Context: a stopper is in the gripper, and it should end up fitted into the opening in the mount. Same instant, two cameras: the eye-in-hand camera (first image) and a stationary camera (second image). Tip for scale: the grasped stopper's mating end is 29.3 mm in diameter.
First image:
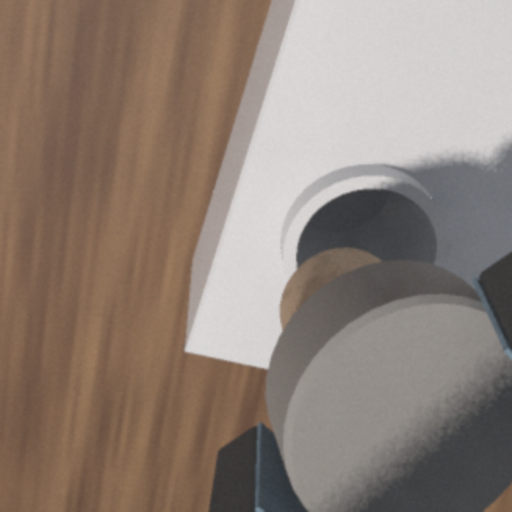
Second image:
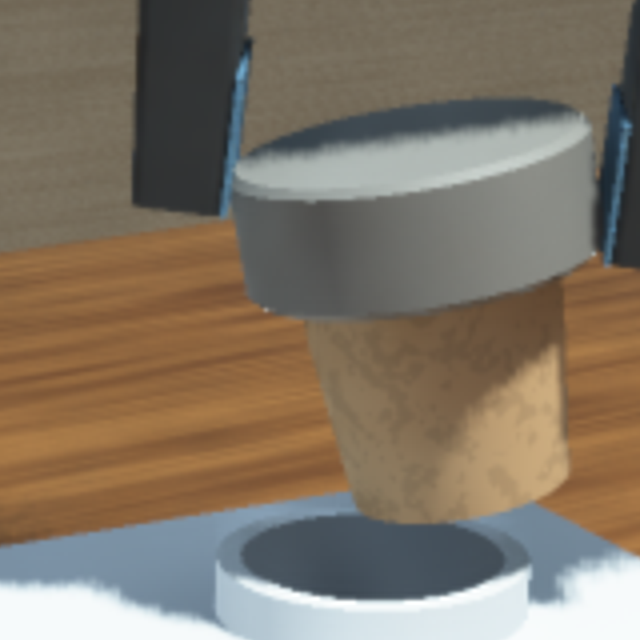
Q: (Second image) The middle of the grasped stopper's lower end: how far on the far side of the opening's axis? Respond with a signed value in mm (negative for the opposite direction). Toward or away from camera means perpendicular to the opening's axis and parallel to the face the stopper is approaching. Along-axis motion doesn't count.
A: 0
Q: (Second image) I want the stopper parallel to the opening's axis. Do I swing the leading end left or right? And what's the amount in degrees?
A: Left, 11°
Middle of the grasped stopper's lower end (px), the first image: x=339, y=305
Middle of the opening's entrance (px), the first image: x=366, y=253
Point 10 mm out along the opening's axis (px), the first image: x=376, y=278
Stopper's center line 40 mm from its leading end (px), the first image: x=419, y=425
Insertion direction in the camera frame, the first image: [-0.07, -0.33, 0.94]
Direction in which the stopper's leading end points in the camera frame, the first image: [-0.21, -0.20, 0.96]
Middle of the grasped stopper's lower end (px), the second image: x=462, y=485
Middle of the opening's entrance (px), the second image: x=373, y=556
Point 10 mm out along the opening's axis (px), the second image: x=376, y=472
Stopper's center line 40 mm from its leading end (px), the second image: x=408, y=147
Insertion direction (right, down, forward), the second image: [-0.05, 0.97, 0.22]
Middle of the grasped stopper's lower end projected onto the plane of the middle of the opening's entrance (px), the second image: x=459, y=557
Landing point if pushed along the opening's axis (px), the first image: x=332, y=282
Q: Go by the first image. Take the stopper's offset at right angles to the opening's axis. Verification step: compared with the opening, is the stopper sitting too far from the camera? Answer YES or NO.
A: YES
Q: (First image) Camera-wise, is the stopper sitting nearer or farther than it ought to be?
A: farther
